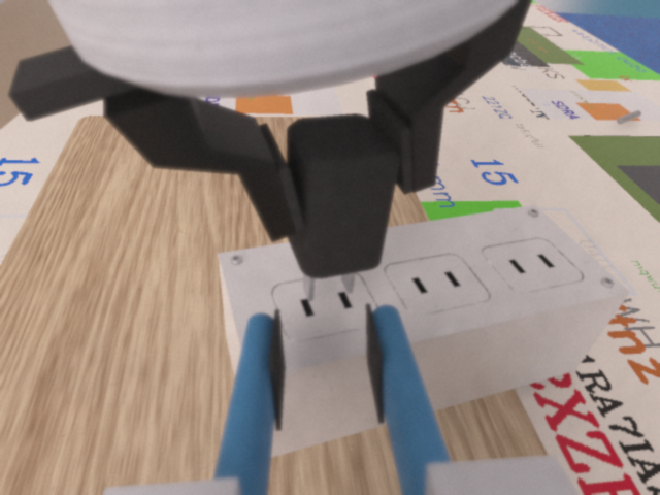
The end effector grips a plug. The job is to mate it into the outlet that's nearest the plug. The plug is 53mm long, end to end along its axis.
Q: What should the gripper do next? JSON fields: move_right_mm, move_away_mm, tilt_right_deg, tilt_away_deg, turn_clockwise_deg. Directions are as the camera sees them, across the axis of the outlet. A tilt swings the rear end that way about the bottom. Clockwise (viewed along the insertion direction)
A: {"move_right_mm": 0.0, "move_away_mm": 0.0, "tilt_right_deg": 0, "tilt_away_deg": 0, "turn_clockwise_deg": 0}

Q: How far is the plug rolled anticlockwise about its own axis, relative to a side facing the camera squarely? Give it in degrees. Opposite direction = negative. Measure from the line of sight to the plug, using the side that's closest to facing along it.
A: 22

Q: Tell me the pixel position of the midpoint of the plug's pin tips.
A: (327, 290)

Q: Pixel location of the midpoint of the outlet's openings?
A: (326, 303)

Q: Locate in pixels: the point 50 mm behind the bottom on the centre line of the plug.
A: (341, 146)

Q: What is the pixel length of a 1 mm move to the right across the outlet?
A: 3.1

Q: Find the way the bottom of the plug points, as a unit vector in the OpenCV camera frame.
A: [-0.07, 0.76, 0.65]

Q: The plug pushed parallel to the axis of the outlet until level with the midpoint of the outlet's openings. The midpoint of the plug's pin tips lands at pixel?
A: (326, 303)
